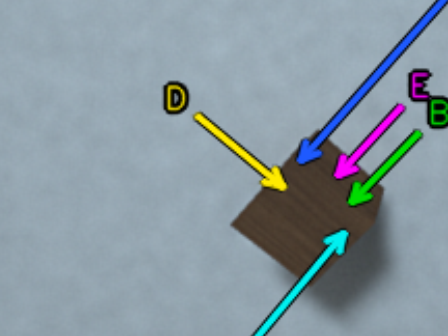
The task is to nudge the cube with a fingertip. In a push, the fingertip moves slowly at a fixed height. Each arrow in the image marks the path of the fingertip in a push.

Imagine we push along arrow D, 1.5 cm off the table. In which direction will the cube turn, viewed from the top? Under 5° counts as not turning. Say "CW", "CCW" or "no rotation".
no rotation
